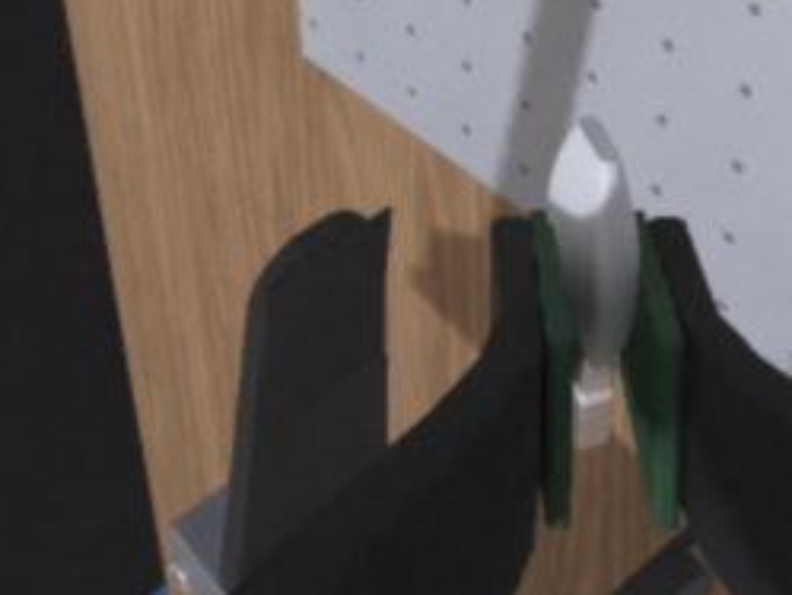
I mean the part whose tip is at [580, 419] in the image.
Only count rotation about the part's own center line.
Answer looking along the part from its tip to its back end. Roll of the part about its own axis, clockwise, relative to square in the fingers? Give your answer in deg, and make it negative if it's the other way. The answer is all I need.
18
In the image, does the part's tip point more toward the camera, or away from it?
away
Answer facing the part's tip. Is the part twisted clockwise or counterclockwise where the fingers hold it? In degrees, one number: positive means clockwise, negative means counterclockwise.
18
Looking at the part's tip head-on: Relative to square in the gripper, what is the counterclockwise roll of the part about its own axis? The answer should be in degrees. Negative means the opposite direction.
-18
